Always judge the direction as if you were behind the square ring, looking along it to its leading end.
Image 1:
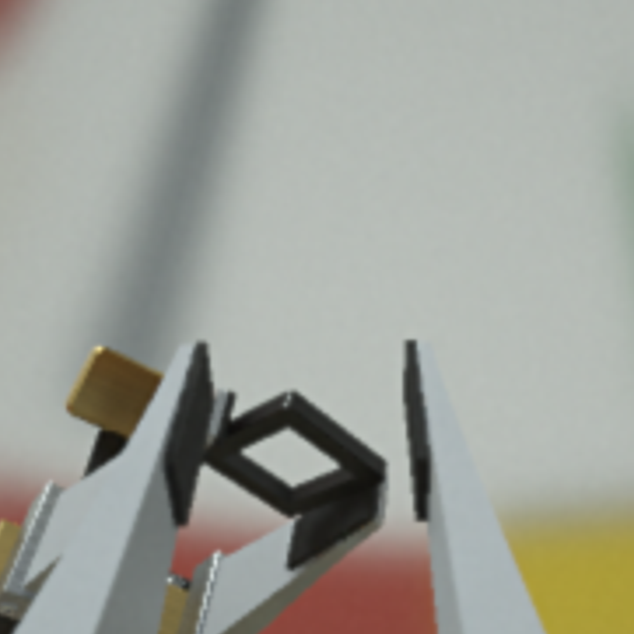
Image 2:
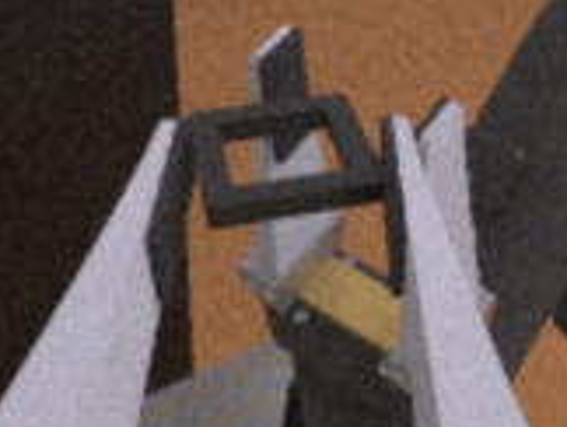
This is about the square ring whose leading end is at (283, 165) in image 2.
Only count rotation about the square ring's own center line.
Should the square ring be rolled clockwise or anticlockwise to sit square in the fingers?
Clockwise
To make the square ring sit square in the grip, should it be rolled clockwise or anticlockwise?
Clockwise
